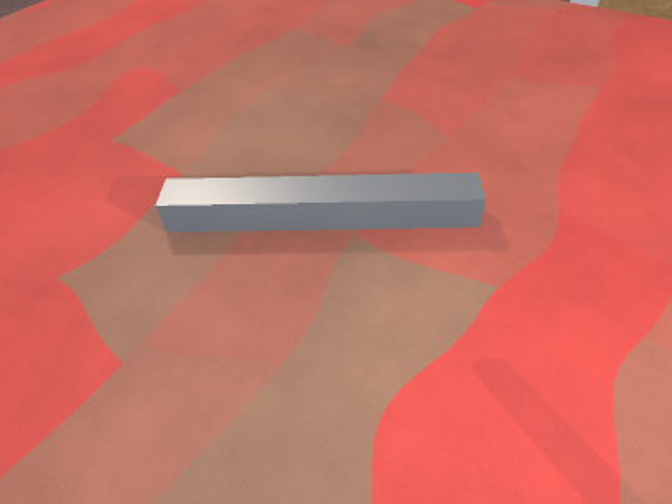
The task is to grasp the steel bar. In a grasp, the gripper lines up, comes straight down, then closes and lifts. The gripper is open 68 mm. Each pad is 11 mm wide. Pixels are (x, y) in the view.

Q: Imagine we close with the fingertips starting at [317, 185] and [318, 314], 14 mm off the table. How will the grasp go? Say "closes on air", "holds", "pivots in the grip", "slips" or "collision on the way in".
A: collision on the way in
